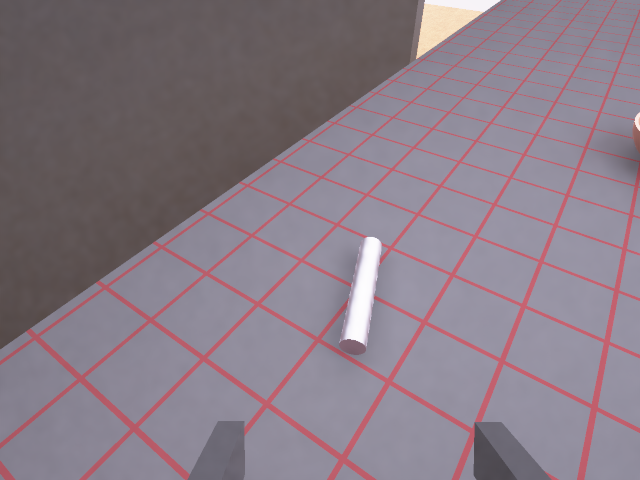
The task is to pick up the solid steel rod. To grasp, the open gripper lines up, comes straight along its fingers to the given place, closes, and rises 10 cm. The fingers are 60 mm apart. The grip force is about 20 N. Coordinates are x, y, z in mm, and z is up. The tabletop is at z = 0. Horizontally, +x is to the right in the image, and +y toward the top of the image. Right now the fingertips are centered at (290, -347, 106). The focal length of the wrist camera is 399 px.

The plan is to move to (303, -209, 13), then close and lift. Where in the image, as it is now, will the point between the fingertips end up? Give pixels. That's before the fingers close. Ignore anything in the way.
(354, 282)

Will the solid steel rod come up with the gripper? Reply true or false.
true

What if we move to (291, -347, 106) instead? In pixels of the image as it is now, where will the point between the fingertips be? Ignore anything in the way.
(362, 445)

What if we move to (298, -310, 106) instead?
(376, 328)

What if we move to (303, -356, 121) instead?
(423, 465)
